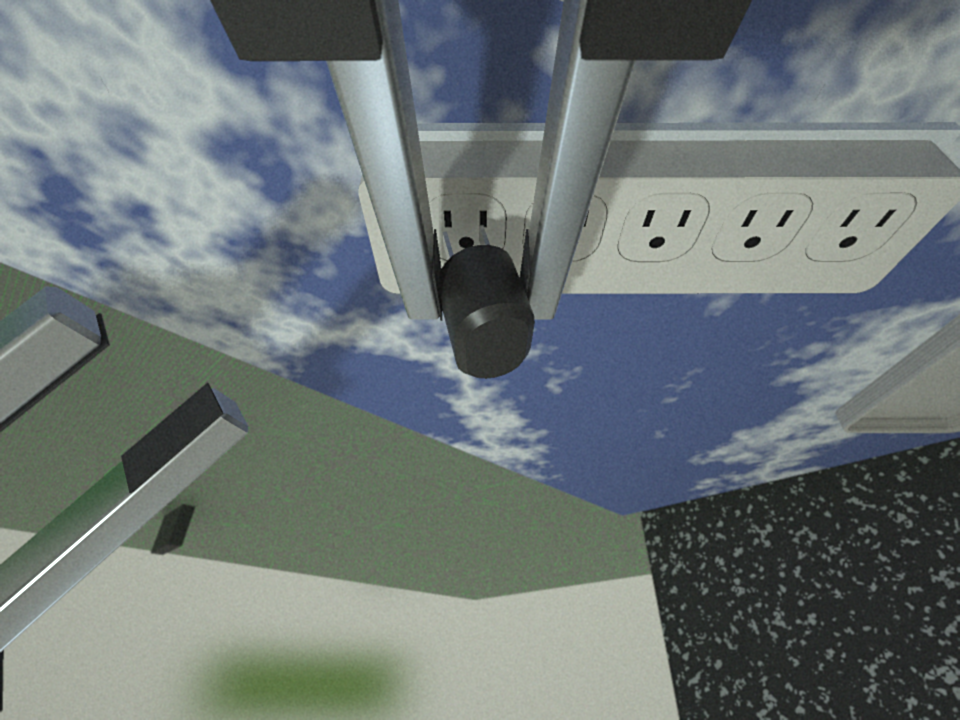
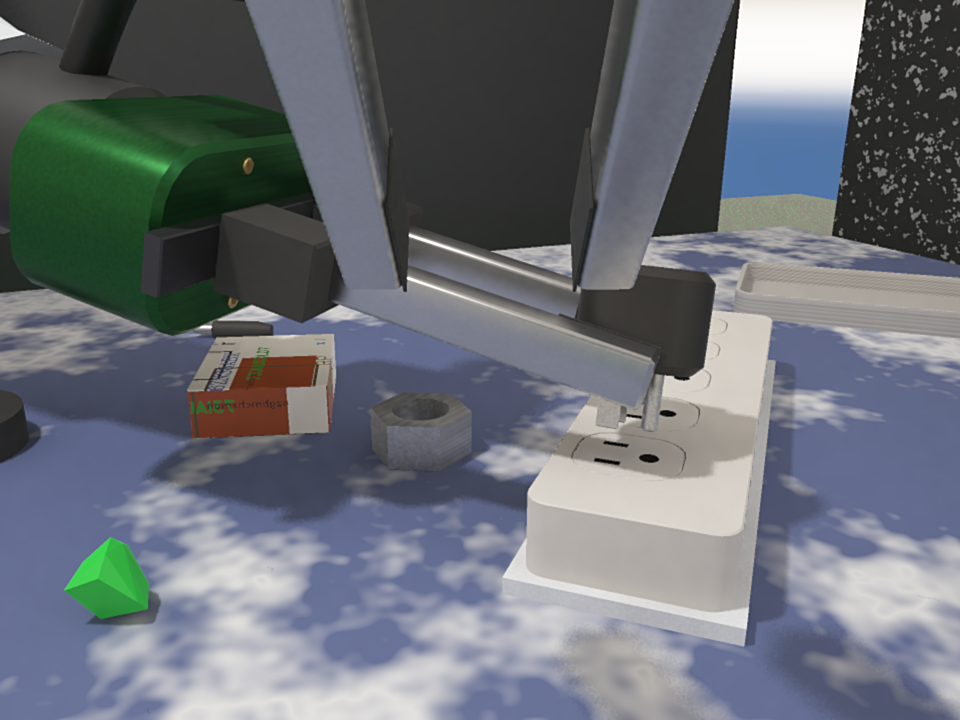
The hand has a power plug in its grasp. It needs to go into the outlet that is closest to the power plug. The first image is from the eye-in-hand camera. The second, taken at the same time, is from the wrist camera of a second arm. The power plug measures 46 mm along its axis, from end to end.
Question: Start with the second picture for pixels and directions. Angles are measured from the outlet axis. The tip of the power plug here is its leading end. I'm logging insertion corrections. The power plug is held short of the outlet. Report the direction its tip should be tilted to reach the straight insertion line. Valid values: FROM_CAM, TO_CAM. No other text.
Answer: FROM_CAM
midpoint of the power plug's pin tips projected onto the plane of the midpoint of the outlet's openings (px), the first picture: [463, 228]
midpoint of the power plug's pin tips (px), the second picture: [628, 427]
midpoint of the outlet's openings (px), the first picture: [465, 230]
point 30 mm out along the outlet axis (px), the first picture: [464, 290]
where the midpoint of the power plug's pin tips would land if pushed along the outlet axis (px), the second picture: [626, 456]
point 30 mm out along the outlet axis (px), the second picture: [635, 358]
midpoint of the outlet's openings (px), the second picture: [628, 455]
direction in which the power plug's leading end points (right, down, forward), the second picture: [-0.11, 0.99, 0.12]
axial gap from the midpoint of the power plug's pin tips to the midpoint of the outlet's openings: 0.009 m
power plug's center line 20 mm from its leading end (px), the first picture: [476, 287]
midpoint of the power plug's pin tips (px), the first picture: [463, 246]
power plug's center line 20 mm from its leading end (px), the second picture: [637, 358]
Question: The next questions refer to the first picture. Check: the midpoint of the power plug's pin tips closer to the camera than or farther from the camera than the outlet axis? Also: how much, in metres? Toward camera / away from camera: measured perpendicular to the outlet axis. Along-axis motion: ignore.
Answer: 0.001 m closer
